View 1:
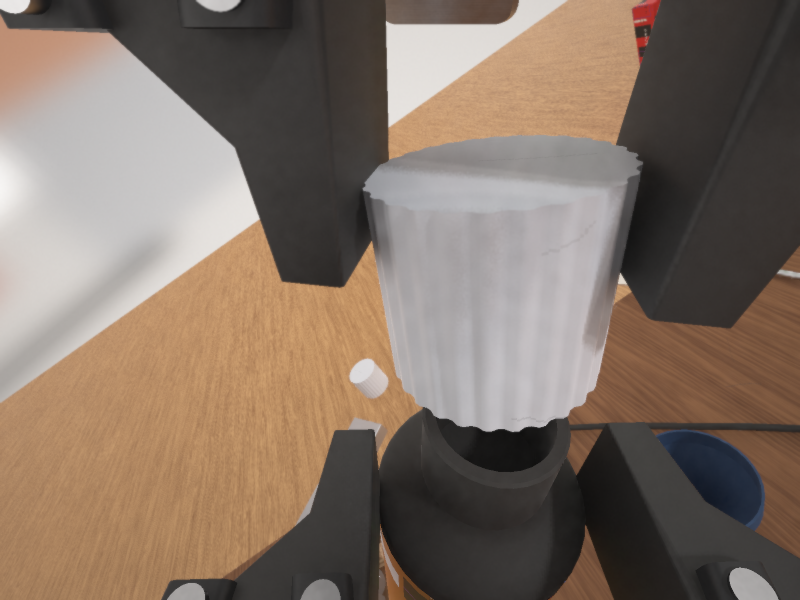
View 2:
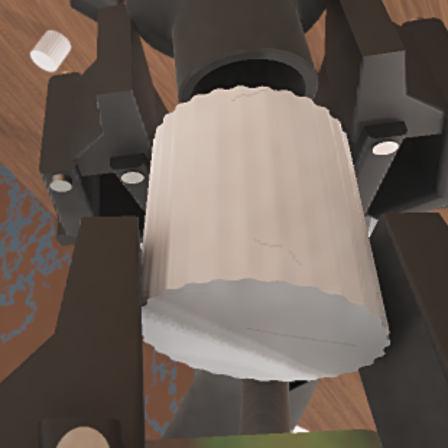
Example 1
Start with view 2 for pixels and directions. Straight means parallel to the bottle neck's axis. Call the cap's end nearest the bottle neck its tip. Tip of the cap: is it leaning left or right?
Right.
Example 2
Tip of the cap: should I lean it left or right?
Left.
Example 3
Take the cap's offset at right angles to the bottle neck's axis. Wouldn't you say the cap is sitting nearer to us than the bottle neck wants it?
Yes
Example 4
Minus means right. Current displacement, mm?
1.6 mm
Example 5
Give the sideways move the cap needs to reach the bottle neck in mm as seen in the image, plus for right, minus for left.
+1.6 mm
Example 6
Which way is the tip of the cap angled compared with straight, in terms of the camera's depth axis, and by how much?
Away from the camera, 7°
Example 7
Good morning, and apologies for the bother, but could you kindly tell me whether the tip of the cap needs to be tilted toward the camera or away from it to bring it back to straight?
Toward
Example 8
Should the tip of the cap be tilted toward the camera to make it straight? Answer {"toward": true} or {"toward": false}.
{"toward": true}
